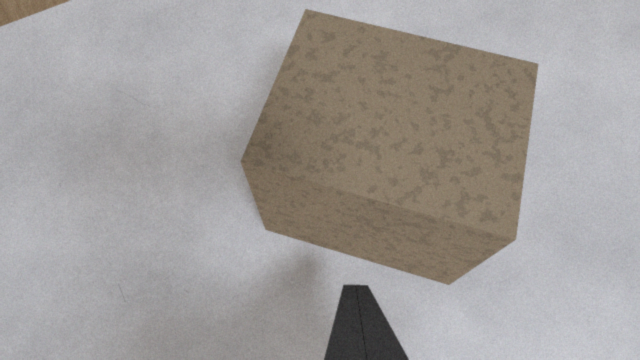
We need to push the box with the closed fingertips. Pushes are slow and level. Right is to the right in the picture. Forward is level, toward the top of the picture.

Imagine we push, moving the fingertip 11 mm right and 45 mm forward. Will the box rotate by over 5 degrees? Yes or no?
No

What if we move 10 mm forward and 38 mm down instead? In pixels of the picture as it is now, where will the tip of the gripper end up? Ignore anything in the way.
(346, 285)

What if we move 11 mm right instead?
(392, 296)

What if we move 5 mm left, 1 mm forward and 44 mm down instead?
(333, 311)
